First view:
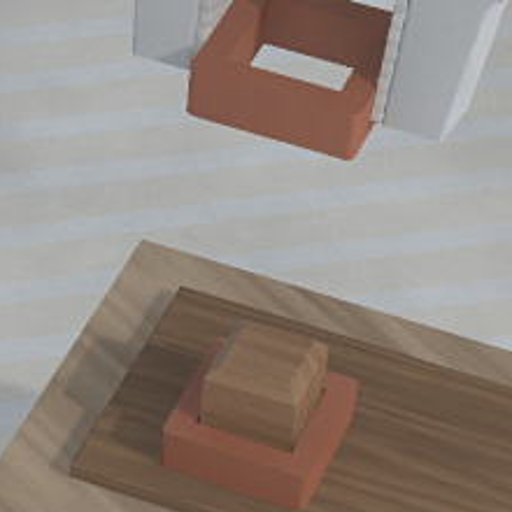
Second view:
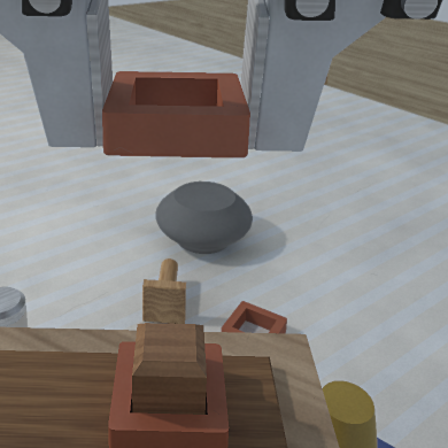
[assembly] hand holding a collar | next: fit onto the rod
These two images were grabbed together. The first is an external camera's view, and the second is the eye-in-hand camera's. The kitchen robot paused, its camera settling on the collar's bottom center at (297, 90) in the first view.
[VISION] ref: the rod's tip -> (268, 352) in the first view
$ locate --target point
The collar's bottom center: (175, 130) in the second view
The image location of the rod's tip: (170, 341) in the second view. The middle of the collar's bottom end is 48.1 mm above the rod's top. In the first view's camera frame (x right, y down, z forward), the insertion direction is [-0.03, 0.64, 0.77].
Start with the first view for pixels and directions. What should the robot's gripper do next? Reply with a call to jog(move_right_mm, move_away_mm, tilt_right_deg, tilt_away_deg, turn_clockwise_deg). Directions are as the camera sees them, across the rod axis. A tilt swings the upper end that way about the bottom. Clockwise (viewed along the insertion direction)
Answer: jog(0.4, 0.1, 0, 0, 0)
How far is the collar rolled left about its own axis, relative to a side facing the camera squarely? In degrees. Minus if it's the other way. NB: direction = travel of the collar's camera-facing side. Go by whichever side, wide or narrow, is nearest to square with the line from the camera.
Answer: 16
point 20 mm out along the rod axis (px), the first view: (281, 250)
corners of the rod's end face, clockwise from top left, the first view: (247, 320), (314, 340), (289, 385), (221, 364)
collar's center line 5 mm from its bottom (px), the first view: (301, 59)
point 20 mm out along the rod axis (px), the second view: (171, 260)
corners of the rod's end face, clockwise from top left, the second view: (145, 322), (195, 324), (196, 361), (142, 360)
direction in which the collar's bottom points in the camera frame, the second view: [-0.01, 0.95, 0.32]
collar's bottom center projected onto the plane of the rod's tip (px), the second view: (172, 340)
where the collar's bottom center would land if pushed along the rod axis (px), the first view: (265, 352)
